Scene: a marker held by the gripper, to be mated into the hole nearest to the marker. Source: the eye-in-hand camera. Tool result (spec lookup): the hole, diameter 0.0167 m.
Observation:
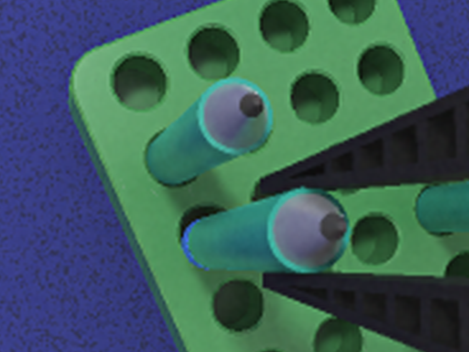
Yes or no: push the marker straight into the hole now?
No. Shift the marker 3 mm toward the top of the picture. Then push it straight in.
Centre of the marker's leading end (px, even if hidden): (207, 243)
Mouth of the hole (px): (207, 232)
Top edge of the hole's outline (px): (207, 205)
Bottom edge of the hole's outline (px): (207, 258)
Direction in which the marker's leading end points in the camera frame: [-0.27, 0.04, 0.96]
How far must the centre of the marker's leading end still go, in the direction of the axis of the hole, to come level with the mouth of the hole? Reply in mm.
Can't tell exactly when looking along the axis: probably 0 to 24 mm. A side view would settle it.
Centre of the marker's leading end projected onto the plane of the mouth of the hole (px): (206, 243)
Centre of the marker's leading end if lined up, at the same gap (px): (207, 232)
